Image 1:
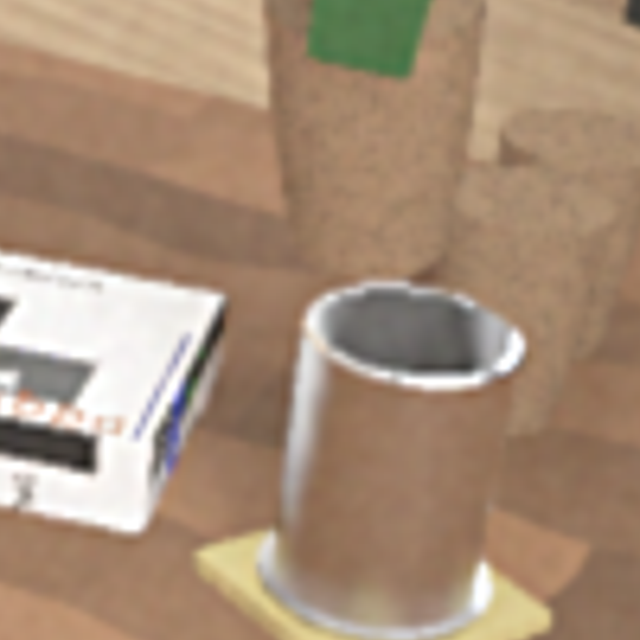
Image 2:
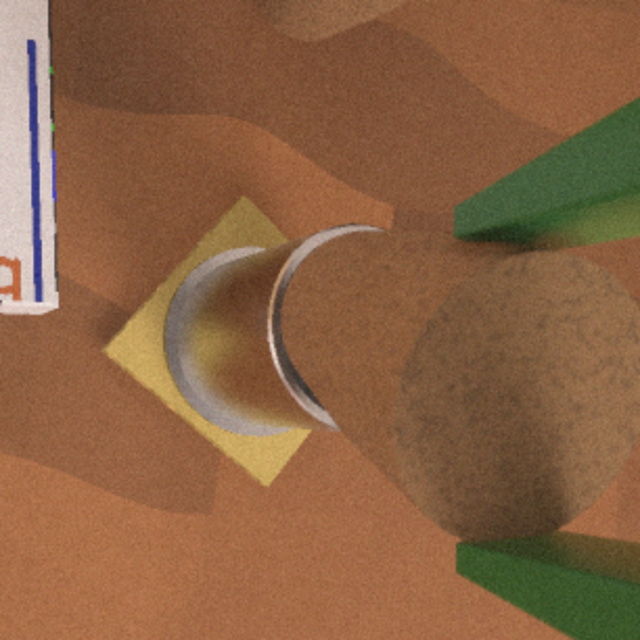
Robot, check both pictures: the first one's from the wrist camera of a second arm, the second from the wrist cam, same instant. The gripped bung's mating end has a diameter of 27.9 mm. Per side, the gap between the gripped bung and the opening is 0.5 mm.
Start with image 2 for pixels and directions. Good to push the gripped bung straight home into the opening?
No. Swing the gripped bung's rear end 15.2 degrees toward the top of the picture and 7.1 degrees further from the camera, pivoting on its leading end. Shift the gripped bung 1.8 mm toward the bottom of the picture and 8.5 mm further from the camera. Then push it straight in.
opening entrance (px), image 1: x=413, y=331
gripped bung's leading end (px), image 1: x=369, y=230
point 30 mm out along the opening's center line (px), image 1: x=445, y=141
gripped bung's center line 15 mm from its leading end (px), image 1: x=371, y=146
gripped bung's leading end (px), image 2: x=363, y=316
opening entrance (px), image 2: x=367, y=329
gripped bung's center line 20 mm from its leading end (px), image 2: x=431, y=352
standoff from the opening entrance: 14.5 mm
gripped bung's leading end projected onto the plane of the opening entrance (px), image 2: x=315, y=323
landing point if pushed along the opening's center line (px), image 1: x=355, y=319
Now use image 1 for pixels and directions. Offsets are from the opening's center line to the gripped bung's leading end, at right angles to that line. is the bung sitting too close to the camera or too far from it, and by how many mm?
too far from the camera, 1.1 mm
